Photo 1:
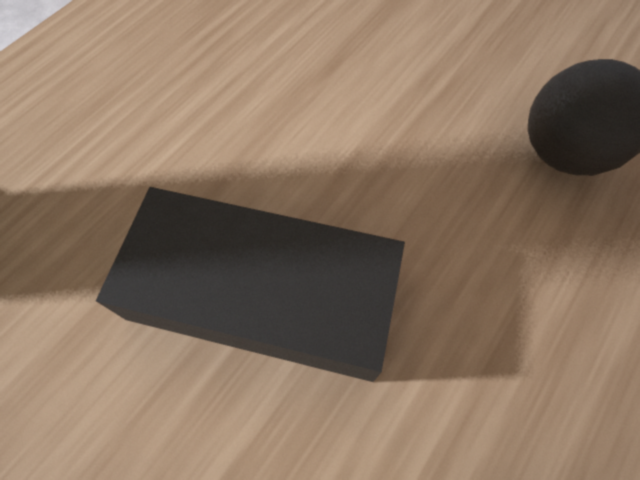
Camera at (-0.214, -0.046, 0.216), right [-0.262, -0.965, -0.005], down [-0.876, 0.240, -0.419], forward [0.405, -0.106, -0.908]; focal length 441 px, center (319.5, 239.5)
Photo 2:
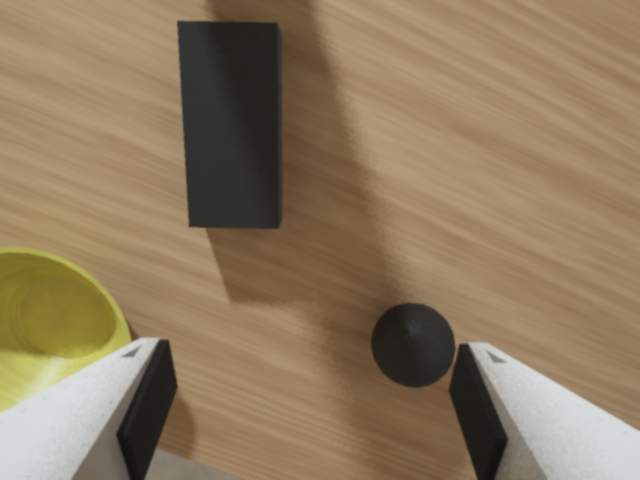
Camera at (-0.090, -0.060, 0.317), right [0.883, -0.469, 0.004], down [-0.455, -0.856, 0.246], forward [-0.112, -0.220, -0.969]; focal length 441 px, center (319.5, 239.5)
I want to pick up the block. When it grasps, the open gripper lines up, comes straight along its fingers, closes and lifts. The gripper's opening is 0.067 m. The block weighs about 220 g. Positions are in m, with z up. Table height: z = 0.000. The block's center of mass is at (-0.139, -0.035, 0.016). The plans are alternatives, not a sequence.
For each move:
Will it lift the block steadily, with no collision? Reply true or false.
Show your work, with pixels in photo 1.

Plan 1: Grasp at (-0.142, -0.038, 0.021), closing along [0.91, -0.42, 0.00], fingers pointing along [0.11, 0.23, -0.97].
Open fingertips: (246, 354) and (278, 219)
Their height above the table: 0.021 m
Way in: clear.
The fingers overlap it by 0.014 m from their tips.
Width at the pads: 0.060 m
Once gripped, the pads press on it head-on.
Weight: about 220 g
Center of mass: (259, 282)
The pads can hold that.
Answer: true

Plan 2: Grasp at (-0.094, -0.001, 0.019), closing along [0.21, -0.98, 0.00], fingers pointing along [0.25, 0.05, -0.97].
Open fingertips: (108, 243) and (234, 188)
Their height above the table: 0.019 m
Way in: clear.
The fingers overlap it by 0.016 m from their tips.
They meet a corner or a slope.
That's too steep for friction to hold.
Answer: false

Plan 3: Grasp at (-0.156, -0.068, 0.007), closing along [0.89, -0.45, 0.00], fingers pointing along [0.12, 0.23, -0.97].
Open fingertips: (321, 372) and (346, 241)
Their height above the table: 0.007 m
Way in: clear.
The fingers overlap it by 0.029 m from their tips.
Width at the pads: 0.059 m
Once gripped, the pads press on it head-on.
Weight: about 220 g
Center of mass: (259, 282)
The pads can hold that.
Answer: true

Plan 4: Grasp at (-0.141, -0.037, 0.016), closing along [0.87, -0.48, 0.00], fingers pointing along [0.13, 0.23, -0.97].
Open fingertips: (242, 353) and (282, 223)
Their height above the table: 0.016 m
Way in: clear.
The fingers overlap it by 0.019 m from their tips.
Width at the pads: 0.058 m
Once gripped, the pads press on it head-on.
Weight: about 220 g
Center of mass: (259, 282)
The pads can hold that.
Answer: true

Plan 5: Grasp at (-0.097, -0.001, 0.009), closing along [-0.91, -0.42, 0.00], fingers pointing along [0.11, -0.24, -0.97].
Open fingertips: (147, 186) and (216, 275)
Their height above the table: 0.009 m
Way in: a finger hits the block at (184, 285).
Answer: false

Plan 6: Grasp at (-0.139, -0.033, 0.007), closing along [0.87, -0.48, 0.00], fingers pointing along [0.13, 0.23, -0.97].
Open fingertips: (235, 356) and (275, 230)
Their height above the table: 0.007 m
Way in: clear.
The fingers overlap it by 0.028 m from their tips.
Width at the pads: 0.058 m
Once gripped, the pads press on it head-on.
Weight: about 220 g
Center of mass: (259, 282)
The pads can hold that.
Answer: true
